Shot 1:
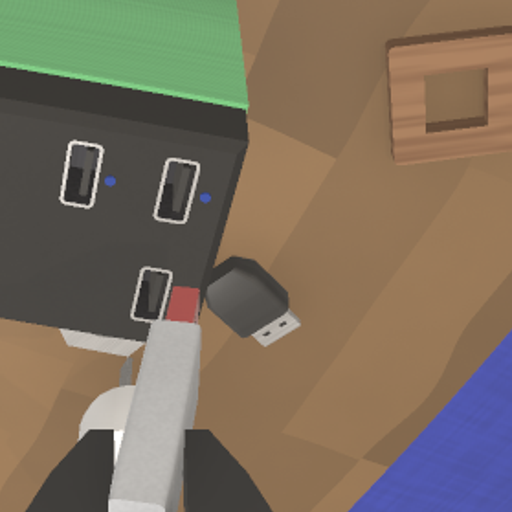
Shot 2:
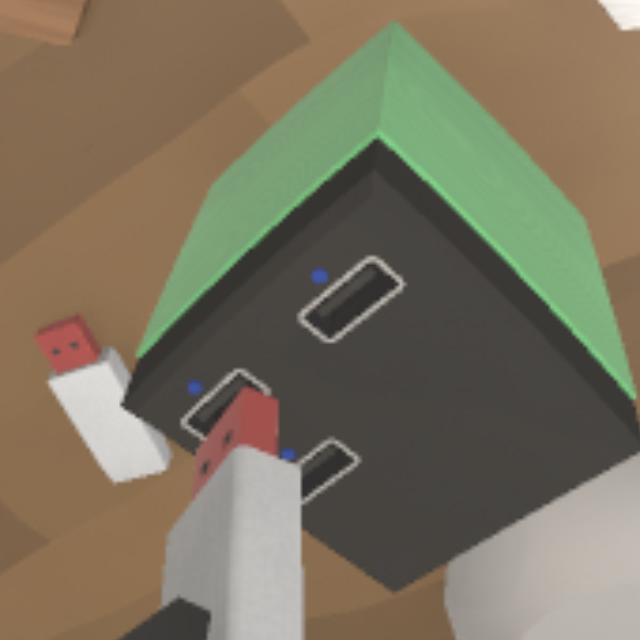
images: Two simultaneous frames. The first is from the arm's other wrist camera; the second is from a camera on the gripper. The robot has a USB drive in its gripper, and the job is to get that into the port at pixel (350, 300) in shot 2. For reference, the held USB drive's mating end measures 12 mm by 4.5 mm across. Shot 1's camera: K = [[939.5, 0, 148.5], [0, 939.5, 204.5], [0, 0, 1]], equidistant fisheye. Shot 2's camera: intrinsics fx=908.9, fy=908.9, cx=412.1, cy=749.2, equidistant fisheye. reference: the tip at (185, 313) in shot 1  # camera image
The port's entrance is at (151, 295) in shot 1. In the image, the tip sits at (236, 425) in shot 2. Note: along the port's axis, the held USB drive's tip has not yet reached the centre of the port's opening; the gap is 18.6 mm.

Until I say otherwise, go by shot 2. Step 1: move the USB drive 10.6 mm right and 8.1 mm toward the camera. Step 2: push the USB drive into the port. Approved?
No. Swing the USB drive's tail end 6° left and 4° toward the camera, pivoting on its tip. Twist it 10° clockwise, as seen from its tail end. Then make that move, and push it straight in.
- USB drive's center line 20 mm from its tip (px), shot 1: (168, 394)
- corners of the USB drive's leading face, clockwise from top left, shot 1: (173, 285), (199, 287), (197, 341), (172, 338)
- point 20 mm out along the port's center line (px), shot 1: (147, 367)
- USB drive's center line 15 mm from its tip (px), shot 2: (230, 522)
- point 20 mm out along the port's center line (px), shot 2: (338, 392)
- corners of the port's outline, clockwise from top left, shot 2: (301, 317), (372, 259), (400, 284), (329, 340)
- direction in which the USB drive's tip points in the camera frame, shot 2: [-0.07, -0.90, 0.43]
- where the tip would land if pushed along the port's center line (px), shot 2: (258, 338)
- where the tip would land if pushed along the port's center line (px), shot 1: (186, 248)

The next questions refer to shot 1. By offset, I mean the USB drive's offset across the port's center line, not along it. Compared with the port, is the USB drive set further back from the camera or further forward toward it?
Further forward
